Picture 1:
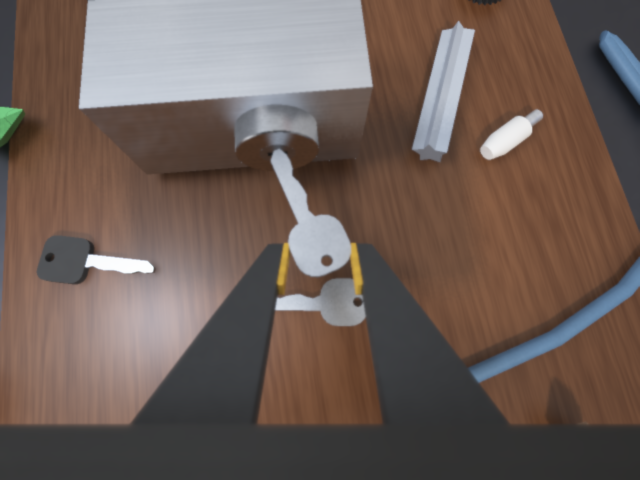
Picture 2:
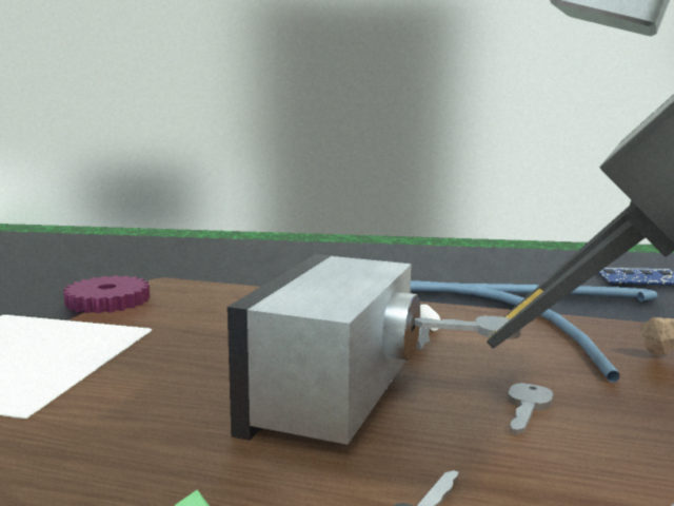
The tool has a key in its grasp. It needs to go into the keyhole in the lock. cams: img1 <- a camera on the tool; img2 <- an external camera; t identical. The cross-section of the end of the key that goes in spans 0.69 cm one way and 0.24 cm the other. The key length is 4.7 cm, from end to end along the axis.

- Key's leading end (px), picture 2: [414, 321]
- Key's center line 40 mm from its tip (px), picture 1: [323, 253]
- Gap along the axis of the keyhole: 1 mm
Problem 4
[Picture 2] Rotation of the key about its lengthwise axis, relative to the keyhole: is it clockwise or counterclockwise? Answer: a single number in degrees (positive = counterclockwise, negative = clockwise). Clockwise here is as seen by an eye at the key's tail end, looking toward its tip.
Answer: 0
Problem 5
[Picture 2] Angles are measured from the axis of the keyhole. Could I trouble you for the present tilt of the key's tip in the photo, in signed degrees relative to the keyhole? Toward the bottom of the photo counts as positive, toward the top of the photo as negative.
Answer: +4°
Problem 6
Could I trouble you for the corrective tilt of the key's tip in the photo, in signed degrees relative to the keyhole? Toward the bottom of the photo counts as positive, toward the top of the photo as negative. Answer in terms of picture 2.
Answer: -4°
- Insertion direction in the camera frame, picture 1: [-0.09, -0.96, 0.26]
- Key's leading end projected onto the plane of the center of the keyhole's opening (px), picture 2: [413, 321]
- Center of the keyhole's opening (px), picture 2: [413, 327]
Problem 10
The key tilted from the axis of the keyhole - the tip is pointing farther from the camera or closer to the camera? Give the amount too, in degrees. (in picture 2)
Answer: Closer, 19°
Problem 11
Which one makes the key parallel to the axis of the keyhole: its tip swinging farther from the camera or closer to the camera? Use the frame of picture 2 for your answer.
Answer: Farther
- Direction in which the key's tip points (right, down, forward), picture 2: [-1.00, -0.06, 0.00]
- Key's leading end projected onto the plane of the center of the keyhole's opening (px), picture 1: [276, 149]
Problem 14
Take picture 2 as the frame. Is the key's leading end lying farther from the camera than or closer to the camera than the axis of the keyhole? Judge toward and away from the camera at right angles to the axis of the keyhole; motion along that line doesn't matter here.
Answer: Closer
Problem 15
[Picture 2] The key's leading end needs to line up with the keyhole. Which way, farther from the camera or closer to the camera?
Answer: Farther
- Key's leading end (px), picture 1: [277, 151]
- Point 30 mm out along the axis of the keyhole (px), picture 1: [282, 233]
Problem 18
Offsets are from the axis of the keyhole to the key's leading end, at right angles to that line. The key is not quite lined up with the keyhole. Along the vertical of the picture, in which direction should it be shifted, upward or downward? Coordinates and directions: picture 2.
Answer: Downward
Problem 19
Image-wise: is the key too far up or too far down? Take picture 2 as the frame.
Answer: Too far up
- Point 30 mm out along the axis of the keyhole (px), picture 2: [480, 336]
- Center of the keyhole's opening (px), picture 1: [277, 153]
